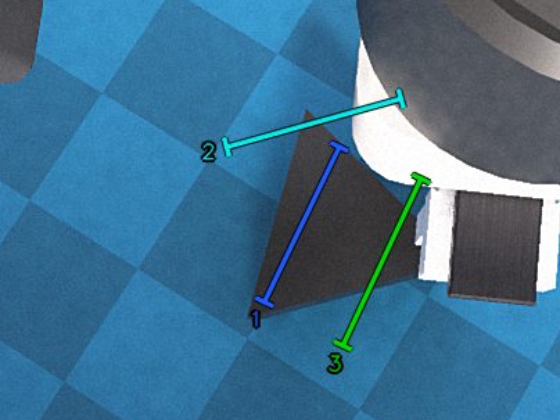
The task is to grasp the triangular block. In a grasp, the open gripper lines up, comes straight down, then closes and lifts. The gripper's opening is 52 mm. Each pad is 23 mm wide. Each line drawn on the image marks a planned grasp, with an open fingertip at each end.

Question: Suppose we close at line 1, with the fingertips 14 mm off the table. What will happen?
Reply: A finger hits the triangular block on the way in.
